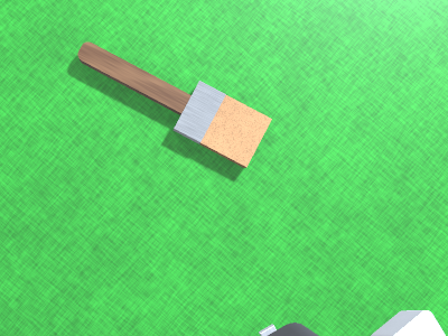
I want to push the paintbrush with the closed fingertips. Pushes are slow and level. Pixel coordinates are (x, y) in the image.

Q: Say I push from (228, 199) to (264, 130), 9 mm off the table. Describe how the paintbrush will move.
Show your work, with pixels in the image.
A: In the image, it goes mostly up.
The center of mass is at (187, 106).
The push's line passes right of the center of mass.
Pushing up, right of the center of mass, turns it counterclockwise.
Answer: It slides, and turns counterclockwise by about 25° (seen from above).
